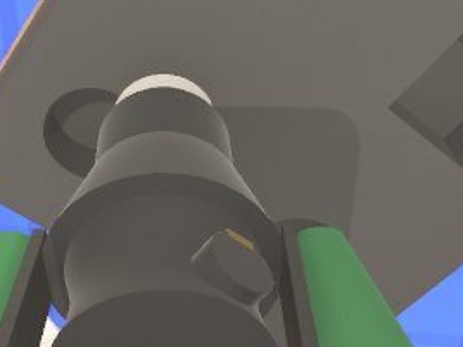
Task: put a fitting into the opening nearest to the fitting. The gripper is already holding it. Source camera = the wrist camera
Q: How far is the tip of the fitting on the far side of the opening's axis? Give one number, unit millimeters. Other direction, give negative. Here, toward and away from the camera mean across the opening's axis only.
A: -6.8
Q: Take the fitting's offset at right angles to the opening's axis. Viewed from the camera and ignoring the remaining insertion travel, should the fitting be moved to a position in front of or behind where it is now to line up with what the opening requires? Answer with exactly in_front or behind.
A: behind
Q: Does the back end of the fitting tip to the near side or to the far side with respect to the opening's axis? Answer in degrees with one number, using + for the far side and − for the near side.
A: 1
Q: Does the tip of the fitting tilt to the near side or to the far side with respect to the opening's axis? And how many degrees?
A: 1 degree to the near side
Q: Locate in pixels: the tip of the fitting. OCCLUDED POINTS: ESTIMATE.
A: (164, 114)
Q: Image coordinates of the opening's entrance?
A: (94, 135)
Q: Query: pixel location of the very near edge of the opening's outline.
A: (99, 88)
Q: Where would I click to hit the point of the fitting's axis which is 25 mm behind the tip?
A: (164, 199)
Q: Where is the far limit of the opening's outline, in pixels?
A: (89, 178)
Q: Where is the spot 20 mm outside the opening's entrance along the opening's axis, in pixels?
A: (80, 198)
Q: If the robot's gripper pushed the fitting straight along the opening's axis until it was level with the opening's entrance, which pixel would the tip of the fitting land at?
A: (164, 111)
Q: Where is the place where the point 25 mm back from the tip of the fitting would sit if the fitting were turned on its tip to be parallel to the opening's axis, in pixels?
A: (159, 195)
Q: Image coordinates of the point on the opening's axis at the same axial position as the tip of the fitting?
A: (93, 139)
